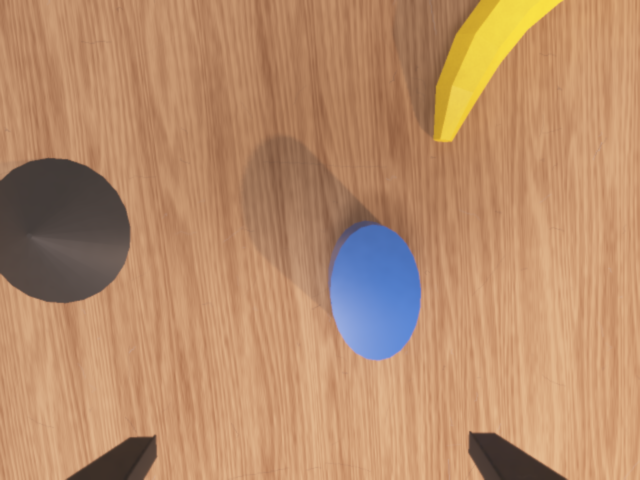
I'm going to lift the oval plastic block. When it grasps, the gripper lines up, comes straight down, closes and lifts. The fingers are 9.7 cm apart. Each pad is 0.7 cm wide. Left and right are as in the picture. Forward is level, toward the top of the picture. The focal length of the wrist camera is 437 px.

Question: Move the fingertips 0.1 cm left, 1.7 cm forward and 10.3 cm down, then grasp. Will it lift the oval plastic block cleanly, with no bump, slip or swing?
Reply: No

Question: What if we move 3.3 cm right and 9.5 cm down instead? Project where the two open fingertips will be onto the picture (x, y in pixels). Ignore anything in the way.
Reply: [283, 341] and [465, 339]

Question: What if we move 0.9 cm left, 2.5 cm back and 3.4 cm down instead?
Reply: [167, 457] and [413, 454]

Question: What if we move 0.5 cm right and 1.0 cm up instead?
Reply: [161, 465] and [496, 460]
